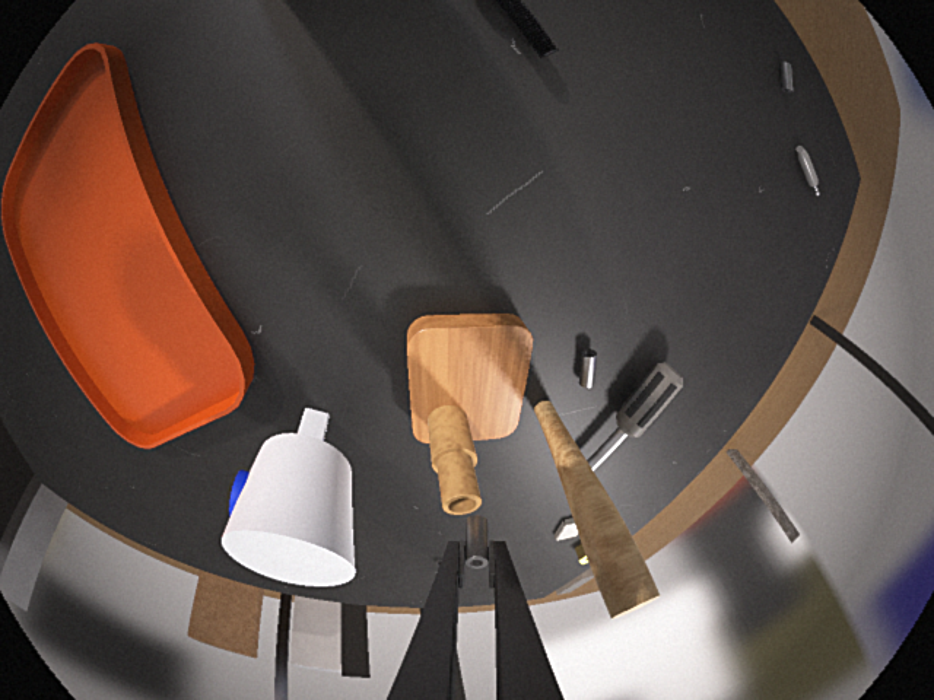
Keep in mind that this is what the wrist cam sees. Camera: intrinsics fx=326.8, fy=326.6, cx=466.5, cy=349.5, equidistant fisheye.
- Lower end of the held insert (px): (476, 521)
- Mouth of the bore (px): (462, 505)
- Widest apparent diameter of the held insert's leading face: 22 px
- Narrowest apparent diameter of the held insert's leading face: 13 px
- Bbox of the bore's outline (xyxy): [448, 498, 476, 512]
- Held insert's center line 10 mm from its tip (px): (476, 542)
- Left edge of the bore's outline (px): (448, 507)
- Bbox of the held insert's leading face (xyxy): [466, 515, 487, 528]
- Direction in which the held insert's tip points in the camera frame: [0.02, -0.36, 0.93]
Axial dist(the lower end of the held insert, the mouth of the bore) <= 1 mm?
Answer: No
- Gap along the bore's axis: 4 mm
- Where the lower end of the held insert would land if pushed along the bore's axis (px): (474, 512)
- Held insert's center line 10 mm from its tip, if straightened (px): (481, 544)
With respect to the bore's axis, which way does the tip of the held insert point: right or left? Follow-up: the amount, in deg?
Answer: 9° right
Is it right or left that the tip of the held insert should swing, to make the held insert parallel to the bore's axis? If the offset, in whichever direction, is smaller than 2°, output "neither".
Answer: Left
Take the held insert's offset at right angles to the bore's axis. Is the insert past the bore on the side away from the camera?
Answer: Yes
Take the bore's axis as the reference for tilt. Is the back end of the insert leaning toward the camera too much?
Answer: Yes
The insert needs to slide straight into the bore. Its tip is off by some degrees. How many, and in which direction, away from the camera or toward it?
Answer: 12 degrees, away from the camera.
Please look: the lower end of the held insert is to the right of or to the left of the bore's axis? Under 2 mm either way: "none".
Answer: Right
